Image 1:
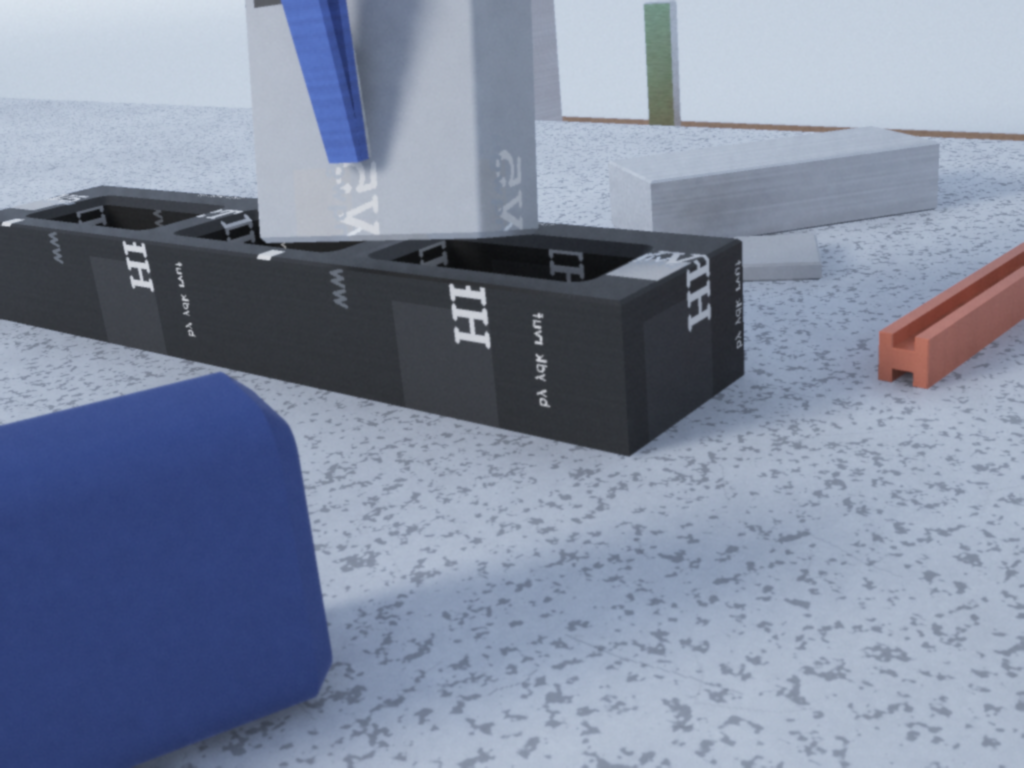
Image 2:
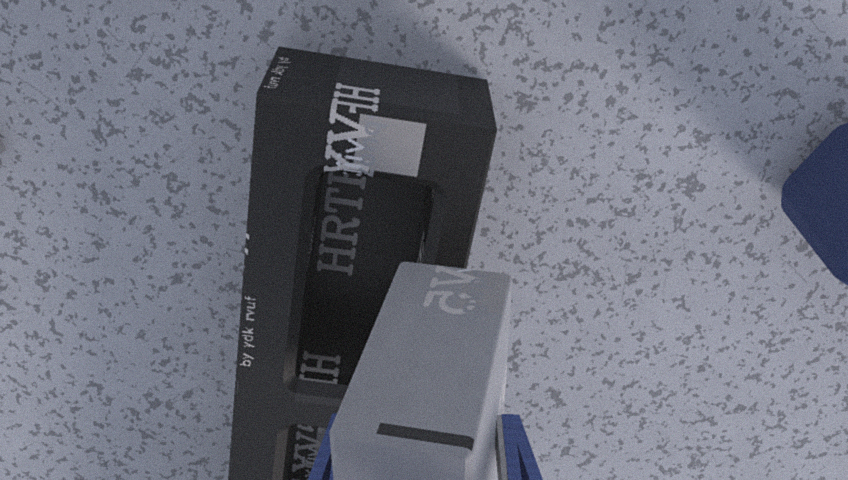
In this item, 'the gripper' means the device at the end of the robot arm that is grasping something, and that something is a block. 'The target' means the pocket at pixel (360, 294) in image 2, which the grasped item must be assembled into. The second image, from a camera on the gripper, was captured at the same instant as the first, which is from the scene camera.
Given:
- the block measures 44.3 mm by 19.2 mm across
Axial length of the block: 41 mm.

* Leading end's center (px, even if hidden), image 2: (454, 365)
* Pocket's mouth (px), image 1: (506, 251)
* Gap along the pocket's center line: 6.4 mm
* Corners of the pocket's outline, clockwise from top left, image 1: (374, 255), (446, 229), (646, 248), (580, 279)

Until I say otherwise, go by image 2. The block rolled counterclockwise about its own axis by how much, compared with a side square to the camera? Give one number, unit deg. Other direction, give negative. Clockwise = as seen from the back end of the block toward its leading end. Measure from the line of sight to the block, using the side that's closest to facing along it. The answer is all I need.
+11
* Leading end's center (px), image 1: (397, 238)
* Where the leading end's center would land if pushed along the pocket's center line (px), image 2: (452, 344)

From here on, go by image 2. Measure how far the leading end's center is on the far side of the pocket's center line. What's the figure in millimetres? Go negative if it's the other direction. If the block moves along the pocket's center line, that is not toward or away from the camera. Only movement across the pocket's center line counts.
+10.6

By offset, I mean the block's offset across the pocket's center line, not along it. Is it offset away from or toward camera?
Away

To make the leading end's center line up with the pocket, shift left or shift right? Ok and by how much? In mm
Left, 17.3 mm

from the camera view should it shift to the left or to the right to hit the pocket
to the left
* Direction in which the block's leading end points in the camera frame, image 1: [0.03, 0.99, 0.15]
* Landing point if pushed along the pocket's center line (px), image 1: (402, 275)
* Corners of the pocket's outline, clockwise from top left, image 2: (317, 174), (436, 192), (396, 398), (292, 385)
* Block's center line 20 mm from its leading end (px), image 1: (391, 116)

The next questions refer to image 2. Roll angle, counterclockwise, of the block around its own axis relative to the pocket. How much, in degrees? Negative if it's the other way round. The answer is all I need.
+9

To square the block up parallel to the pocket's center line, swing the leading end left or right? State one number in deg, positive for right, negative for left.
-12
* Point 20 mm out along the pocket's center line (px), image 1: (496, 138)

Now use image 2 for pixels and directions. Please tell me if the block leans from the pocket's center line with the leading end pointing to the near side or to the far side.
Near side

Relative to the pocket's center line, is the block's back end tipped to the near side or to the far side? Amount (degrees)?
Far side, 4 degrees
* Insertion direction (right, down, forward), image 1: [0.09, 0.93, 0.35]

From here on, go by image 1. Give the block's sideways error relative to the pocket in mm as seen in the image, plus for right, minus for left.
-18.4 mm

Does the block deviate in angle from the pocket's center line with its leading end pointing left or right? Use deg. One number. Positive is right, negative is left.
-4
